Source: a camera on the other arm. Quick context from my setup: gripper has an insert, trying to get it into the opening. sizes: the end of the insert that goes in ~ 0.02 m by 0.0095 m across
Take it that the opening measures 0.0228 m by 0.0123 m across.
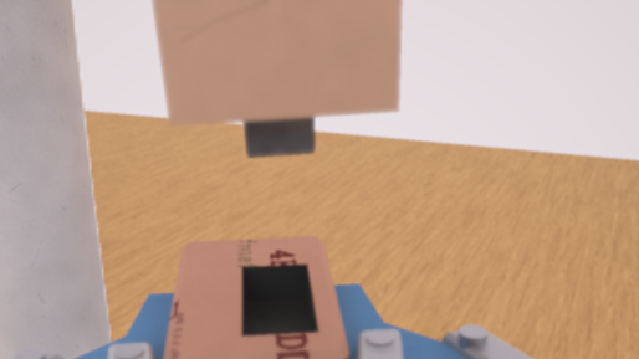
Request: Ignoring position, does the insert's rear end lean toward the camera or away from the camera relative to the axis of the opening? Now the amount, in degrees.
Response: Away, 5°
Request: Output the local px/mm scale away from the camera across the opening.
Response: 3.0
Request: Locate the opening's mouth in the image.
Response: (277, 296)
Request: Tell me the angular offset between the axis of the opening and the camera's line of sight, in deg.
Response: 58°
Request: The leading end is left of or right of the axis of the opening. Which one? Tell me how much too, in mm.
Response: Right, 1 mm
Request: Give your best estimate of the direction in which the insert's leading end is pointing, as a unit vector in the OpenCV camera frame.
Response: [0.04, 0.87, 0.49]
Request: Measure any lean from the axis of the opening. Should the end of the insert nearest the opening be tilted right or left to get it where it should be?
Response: left
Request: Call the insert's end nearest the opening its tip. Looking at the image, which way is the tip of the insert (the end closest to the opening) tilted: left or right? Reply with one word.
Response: right
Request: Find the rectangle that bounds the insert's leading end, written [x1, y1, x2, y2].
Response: [245, 124, 313, 157]
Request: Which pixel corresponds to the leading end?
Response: (276, 139)
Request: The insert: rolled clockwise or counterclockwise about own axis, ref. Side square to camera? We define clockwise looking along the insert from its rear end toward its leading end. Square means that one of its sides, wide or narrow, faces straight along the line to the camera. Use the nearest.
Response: Counterclockwise
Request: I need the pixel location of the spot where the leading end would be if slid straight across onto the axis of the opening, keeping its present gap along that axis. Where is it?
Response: (271, 141)
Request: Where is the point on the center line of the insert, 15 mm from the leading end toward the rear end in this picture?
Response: (269, 32)
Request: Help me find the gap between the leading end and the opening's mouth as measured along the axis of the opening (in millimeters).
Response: 28 mm
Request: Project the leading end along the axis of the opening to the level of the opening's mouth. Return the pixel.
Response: (282, 294)
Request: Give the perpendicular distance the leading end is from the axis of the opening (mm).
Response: 1 mm
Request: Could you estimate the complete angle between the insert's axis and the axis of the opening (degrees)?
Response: 5°
